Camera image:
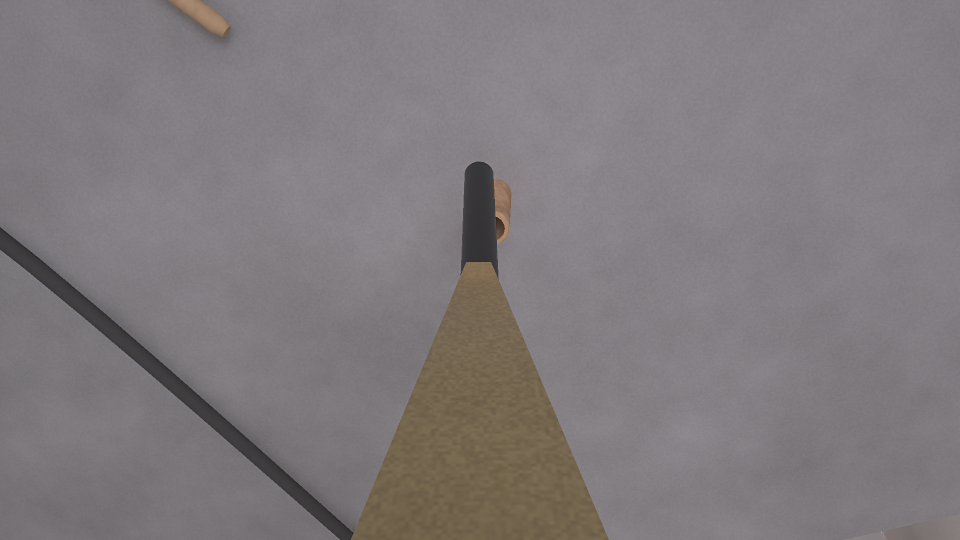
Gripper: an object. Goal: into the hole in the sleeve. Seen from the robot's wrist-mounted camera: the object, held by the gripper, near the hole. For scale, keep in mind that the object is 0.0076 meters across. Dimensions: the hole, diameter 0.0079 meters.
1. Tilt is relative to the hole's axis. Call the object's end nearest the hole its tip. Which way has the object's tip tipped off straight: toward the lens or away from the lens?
Toward the lens, by 4°.
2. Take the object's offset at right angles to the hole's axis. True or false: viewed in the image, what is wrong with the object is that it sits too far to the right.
False
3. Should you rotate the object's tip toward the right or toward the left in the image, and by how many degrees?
Toward the right, 4°
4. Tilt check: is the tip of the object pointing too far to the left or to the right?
left
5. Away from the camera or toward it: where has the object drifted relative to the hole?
Toward it
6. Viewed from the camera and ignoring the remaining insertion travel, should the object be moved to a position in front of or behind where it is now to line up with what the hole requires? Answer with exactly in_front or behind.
behind
